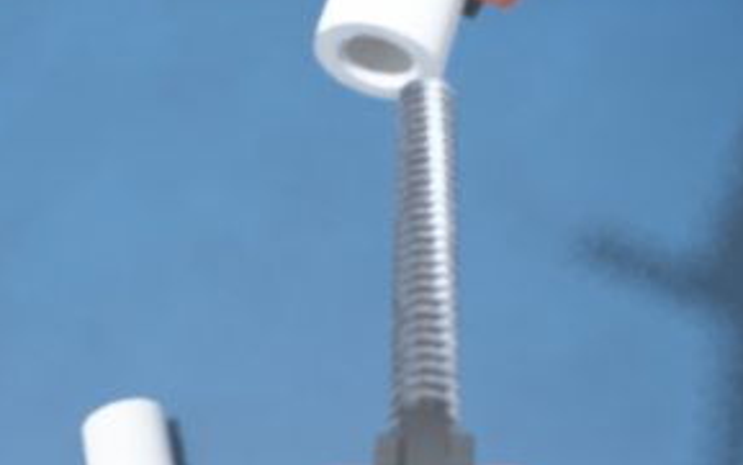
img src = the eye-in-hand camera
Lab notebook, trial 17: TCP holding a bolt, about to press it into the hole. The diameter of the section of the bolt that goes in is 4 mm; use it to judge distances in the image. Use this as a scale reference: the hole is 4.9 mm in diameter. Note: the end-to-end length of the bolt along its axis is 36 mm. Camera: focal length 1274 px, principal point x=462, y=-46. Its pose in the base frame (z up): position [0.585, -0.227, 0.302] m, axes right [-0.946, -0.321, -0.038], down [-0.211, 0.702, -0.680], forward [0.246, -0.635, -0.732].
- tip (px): x=426, y=93
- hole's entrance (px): x=377, y=61
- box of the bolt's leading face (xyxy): [398, 73, 454, 111]
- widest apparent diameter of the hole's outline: 71 px
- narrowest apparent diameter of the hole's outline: 38 px
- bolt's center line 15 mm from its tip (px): x=425, y=279
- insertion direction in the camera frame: [0.23, -0.75, 0.62]
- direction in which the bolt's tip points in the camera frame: [-0.02, -0.66, 0.75]
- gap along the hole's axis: 0.7 mm
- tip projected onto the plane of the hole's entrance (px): x=429, y=85
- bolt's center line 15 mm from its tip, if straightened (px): x=365, y=292
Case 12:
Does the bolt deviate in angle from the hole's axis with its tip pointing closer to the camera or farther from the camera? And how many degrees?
12.2 degrees farther
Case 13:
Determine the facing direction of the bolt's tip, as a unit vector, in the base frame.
[0.34, -0.94, -0.10]
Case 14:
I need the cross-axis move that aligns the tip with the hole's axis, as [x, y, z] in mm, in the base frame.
[3.5, 0.4, 1.8]
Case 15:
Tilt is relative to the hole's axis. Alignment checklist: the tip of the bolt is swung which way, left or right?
left
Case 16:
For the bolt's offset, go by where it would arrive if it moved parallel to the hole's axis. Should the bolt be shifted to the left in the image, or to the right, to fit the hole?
It should be shifted to the left.
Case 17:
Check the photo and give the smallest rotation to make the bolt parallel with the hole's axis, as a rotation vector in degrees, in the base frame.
[-8, -1, -15]
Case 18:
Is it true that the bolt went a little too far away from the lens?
Yes
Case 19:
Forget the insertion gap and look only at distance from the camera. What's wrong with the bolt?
Too far from the camera.
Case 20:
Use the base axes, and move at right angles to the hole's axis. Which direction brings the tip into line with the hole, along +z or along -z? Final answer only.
+z
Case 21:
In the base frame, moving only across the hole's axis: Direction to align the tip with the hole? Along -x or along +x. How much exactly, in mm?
3.5 mm +x
